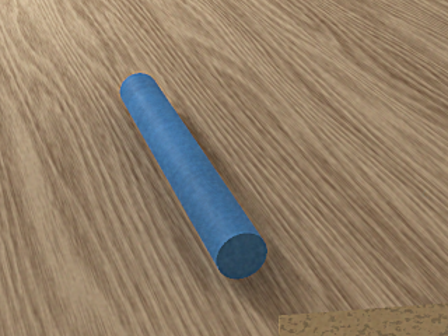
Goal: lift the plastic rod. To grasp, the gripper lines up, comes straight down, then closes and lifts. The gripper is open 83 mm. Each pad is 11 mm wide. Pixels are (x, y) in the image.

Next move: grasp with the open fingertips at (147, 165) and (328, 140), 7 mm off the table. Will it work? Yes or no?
Yes
